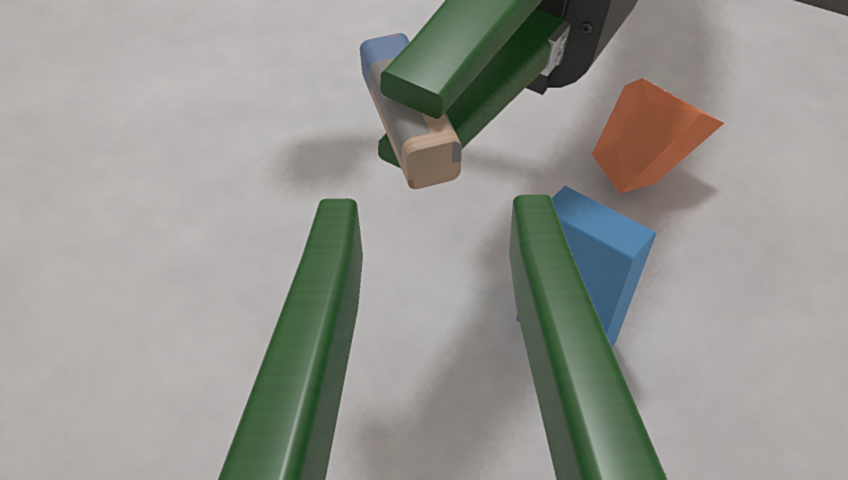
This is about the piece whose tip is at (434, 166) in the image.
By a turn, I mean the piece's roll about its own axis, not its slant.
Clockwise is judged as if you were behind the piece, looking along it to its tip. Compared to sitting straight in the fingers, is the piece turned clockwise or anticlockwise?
Clockwise
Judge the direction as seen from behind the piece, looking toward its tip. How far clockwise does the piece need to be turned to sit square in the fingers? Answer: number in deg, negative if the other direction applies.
-5.3
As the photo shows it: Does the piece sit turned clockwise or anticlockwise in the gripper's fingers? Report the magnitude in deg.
Anticlockwise, 5.3°
